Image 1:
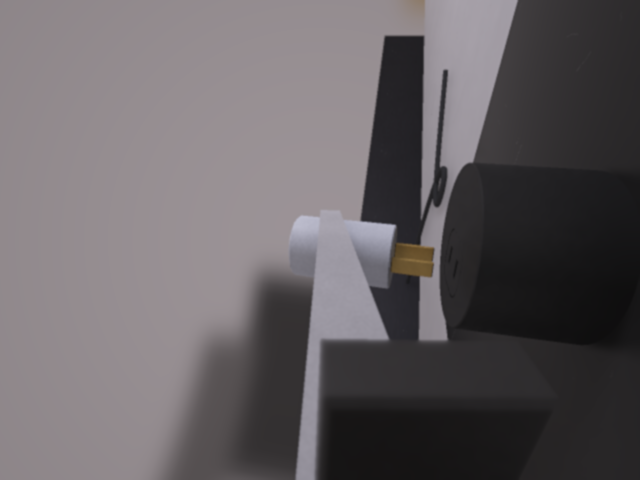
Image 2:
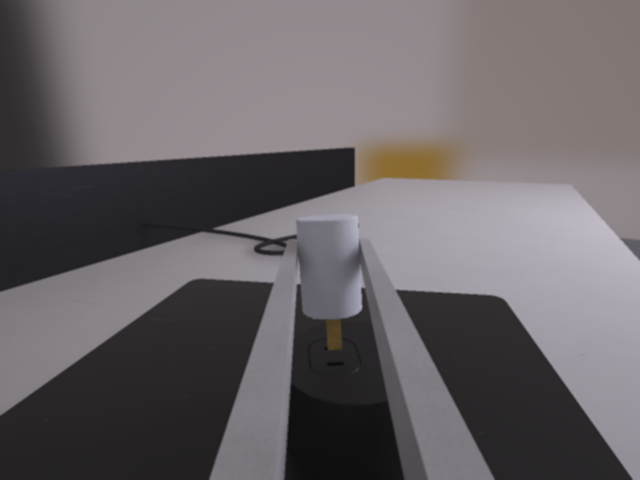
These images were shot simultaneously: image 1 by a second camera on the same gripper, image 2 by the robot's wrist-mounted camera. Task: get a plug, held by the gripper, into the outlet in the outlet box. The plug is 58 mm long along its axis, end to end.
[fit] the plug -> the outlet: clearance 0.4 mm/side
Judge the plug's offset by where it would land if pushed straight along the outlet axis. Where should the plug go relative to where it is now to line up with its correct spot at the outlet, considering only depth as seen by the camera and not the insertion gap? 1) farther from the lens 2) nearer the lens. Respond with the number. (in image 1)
1
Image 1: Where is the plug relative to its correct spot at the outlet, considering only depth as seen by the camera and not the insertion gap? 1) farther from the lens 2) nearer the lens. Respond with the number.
2
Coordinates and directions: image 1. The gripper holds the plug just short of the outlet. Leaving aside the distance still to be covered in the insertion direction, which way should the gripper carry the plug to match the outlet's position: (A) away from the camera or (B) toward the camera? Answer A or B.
A
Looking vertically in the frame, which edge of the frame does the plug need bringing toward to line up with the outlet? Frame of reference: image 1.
The top edge
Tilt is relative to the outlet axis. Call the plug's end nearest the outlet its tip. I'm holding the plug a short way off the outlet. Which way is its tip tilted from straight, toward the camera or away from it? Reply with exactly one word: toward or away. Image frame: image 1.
toward
